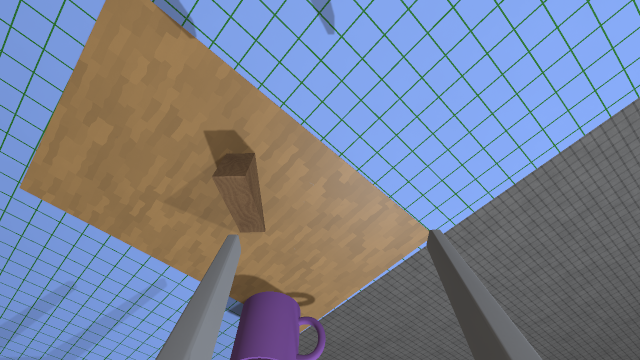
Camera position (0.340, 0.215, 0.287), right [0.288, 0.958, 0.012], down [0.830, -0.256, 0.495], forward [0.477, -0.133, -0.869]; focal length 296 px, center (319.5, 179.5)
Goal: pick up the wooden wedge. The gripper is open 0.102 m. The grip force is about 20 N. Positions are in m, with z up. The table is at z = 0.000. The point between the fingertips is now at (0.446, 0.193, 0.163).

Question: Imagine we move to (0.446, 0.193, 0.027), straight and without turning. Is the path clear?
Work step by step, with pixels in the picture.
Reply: Path of the gripper's tip: (333, 239) to (326, 142)
Height above the table: 0.163 m to 0.027 m
Nothing is in the way.
Answer: Yes.

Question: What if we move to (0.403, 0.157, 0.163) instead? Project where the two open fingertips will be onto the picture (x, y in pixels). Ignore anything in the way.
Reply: (136, 195) and (344, 190)

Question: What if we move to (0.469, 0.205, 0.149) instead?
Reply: (279, 250) and (444, 246)
